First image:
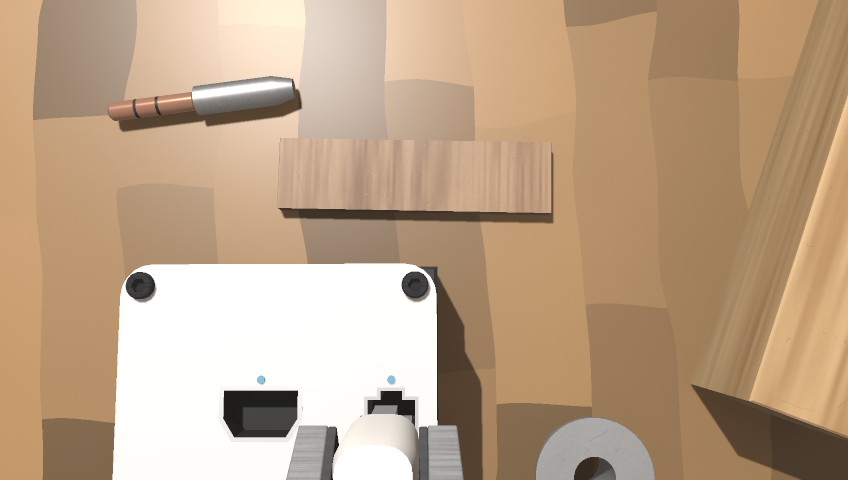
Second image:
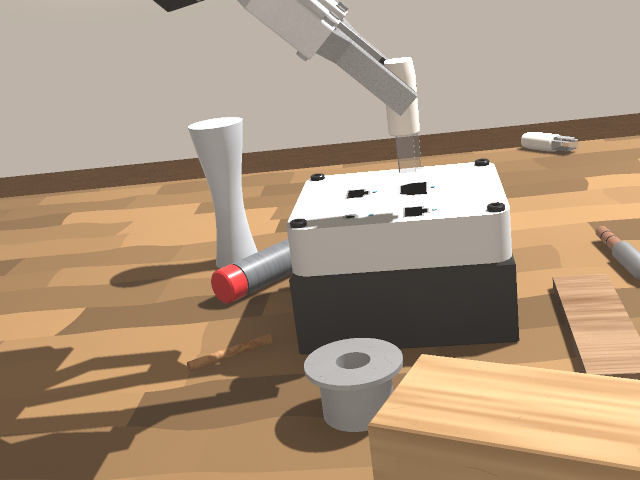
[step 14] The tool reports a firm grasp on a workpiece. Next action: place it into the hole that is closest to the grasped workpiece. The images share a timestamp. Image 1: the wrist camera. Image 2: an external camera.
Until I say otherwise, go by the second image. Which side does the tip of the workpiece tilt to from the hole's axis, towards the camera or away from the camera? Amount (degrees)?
1 deg away
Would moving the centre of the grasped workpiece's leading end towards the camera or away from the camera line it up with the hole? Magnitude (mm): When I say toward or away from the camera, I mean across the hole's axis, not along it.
0.1 mm towards
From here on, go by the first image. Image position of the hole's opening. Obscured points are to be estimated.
[391, 413]
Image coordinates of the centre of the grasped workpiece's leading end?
[386, 430]
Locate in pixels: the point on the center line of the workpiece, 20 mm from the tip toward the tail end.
[381, 449]
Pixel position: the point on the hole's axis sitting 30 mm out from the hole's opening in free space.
[382, 436]
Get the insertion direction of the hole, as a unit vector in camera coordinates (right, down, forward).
[0.02, 0.10, 0.99]
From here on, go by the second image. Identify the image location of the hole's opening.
[413, 211]
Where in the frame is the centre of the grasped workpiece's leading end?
[407, 168]
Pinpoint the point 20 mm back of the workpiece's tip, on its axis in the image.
[403, 119]
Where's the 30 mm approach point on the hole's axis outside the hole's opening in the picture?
[407, 139]
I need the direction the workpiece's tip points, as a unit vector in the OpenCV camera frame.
[0.12, 0.93, 0.34]
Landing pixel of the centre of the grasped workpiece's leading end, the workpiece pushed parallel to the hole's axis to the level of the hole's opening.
[411, 211]
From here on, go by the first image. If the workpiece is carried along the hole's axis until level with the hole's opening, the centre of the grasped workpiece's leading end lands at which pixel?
[390, 417]
